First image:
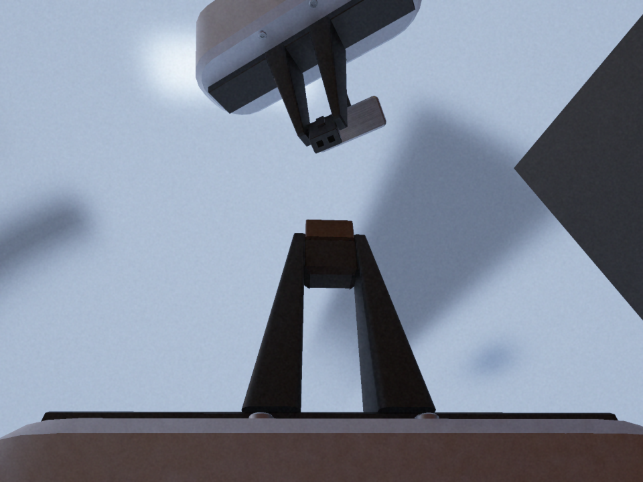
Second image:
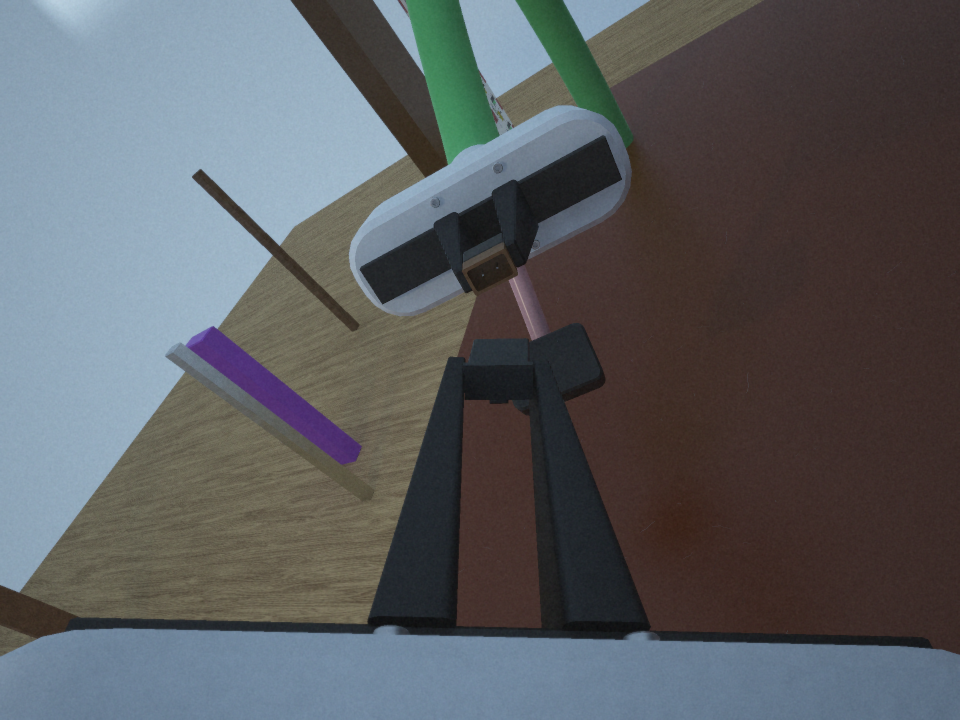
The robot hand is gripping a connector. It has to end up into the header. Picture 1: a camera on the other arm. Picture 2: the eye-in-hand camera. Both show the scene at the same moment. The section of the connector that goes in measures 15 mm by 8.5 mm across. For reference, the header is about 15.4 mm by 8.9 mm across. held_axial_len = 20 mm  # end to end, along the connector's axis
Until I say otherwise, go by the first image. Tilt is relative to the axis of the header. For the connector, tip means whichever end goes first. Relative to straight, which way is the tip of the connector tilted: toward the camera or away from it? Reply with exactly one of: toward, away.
toward
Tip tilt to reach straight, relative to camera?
7° away from the camera.
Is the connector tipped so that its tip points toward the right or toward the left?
Its tip points toward the right.
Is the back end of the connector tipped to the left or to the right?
left
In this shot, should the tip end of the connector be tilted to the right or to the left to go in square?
It should be tilted to the left.
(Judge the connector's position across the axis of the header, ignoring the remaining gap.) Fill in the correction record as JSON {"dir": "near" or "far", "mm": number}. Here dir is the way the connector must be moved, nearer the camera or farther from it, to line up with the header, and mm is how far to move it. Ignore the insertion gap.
{"dir": "far", "mm": 3}
